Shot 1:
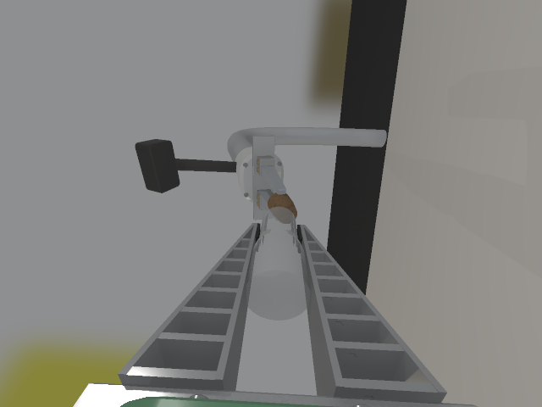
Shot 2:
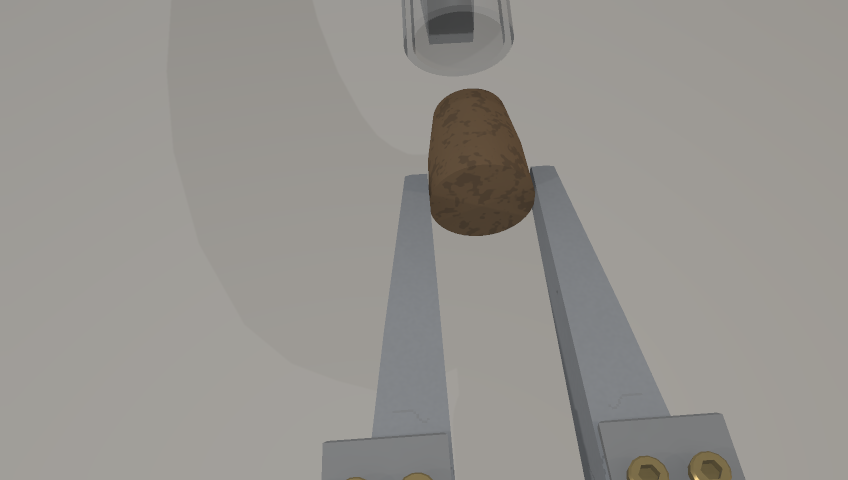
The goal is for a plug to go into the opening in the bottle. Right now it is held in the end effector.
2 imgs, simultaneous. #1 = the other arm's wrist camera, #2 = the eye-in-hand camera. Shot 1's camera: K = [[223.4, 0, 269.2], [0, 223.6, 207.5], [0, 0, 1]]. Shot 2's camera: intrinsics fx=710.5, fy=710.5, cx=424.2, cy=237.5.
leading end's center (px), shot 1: [287, 214]
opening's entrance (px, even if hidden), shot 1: [278, 221]
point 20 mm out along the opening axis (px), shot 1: [279, 209]
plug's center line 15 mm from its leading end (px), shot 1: [282, 207]
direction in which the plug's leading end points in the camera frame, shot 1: [0.23, 0.39, -0.89]
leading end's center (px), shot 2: [469, 117]
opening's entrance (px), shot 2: [458, 43]
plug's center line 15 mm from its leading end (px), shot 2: [477, 168]
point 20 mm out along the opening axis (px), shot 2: [465, 125]
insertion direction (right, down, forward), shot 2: [-0.05, -0.92, 0.39]
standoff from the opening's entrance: 0.0140 m
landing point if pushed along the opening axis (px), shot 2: [464, 62]
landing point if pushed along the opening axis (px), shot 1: [288, 224]

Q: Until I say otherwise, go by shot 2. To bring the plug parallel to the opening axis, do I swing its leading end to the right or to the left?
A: right

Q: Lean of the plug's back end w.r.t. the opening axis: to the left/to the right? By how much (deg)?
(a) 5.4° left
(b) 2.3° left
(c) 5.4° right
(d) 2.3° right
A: d

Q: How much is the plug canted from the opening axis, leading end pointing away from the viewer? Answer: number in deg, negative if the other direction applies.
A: 15.9

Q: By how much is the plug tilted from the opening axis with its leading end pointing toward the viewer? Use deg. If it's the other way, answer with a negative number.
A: -15.9

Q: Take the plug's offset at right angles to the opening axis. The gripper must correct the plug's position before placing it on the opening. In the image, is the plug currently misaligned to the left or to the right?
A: To the right

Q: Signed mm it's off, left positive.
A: -0.9 mm

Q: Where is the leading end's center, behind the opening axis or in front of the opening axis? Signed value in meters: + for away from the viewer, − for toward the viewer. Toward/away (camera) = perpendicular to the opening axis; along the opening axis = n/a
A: 0.0065
